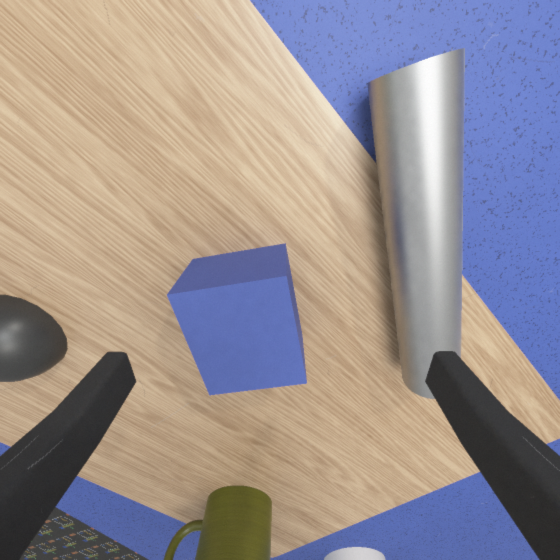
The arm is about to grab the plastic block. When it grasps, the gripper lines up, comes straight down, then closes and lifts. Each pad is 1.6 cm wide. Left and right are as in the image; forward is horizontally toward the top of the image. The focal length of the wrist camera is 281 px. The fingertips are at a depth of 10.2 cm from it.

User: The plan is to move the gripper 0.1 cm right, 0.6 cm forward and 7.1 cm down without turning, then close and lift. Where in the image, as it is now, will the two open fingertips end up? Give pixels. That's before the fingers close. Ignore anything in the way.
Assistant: (190, 269) and (376, 268)

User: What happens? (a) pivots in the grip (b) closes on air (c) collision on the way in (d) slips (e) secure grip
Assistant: c

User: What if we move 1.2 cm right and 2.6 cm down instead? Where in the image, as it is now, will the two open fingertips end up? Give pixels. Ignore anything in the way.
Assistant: (187, 325) and (430, 325)

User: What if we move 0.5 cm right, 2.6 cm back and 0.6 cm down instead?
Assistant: (166, 403) and (420, 403)
